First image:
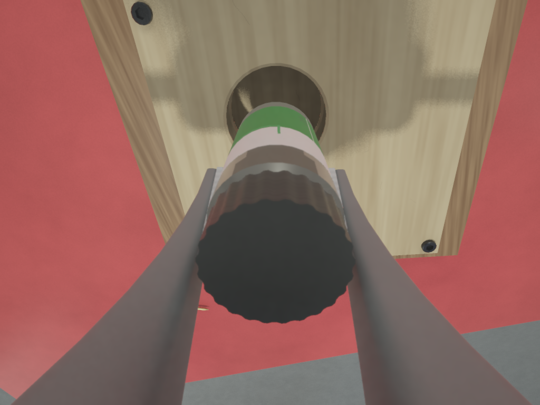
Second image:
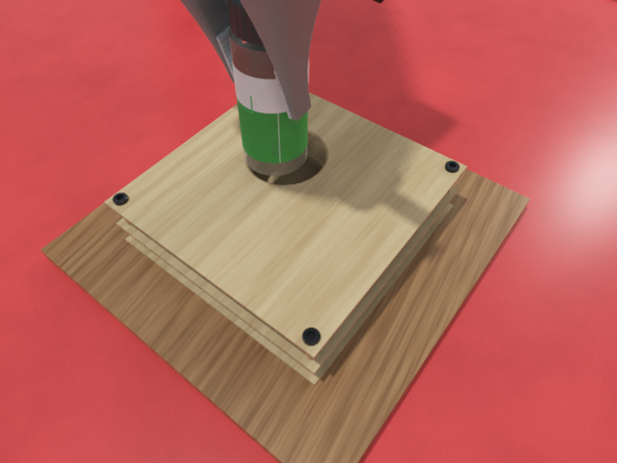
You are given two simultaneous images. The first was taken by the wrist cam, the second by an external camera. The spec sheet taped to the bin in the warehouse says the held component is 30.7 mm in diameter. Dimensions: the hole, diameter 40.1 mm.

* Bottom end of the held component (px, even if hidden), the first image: (275, 140)
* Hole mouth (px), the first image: (275, 120)
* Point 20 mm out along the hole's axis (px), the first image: (275, 137)
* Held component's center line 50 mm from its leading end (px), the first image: (275, 198)
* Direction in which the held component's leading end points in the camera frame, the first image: [0.02, -0.48, 0.88]
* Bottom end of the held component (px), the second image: (275, 156)
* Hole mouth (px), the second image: (286, 154)
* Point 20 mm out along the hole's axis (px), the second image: (284, 122)
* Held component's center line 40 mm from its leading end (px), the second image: (272, 85)
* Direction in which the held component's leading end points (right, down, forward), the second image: [-0.02, 0.63, 0.78]
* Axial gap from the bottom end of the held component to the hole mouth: 3 mm
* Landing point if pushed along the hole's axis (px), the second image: (276, 161)
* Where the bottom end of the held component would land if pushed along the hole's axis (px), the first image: (275, 137)

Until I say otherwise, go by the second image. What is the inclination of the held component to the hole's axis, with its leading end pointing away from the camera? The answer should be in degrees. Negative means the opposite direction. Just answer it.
-2

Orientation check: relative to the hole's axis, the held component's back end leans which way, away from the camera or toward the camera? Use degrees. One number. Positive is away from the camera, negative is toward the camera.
+2

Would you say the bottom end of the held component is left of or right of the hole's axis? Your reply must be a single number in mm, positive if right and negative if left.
-5

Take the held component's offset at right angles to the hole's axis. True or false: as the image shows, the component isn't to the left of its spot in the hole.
False

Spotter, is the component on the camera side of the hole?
Yes

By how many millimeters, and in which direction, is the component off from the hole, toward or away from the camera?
5 mm toward the camera

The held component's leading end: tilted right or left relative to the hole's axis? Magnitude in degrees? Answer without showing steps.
Left, 2°

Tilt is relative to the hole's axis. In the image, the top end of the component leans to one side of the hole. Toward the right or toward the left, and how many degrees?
Toward the right, 2°
